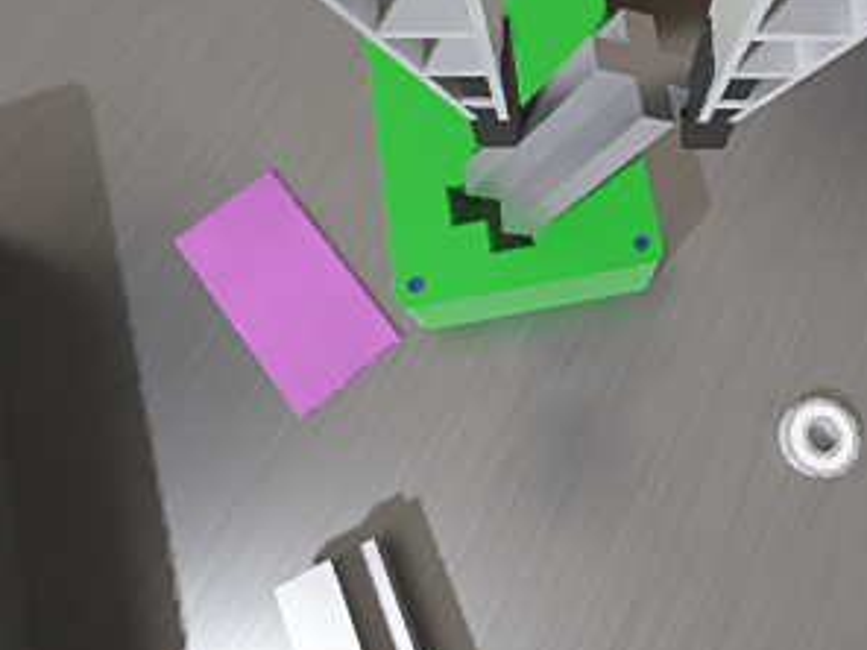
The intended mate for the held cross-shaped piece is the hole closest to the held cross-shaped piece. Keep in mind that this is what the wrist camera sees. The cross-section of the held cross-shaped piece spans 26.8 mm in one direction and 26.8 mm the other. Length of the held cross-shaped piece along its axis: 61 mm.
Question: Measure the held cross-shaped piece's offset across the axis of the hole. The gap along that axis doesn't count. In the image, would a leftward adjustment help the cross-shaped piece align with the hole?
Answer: Yes
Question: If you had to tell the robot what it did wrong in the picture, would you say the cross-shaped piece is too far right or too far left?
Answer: I'd say it's too far right.
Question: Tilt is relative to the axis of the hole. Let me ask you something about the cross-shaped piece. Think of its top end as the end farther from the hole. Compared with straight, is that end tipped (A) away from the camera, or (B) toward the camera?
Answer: A
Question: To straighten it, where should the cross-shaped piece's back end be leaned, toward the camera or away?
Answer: It should be leaned toward the camera.
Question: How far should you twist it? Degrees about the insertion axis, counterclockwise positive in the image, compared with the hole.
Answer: +5.3
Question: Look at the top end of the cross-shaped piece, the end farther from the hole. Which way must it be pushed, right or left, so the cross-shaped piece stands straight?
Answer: Left
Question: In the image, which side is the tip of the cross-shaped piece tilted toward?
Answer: Left
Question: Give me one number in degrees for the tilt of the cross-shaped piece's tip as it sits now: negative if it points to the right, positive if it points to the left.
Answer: +32.9°
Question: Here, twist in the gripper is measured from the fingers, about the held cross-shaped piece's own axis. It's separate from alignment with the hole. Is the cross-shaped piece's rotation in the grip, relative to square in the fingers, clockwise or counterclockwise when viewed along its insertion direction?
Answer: Counterclockwise
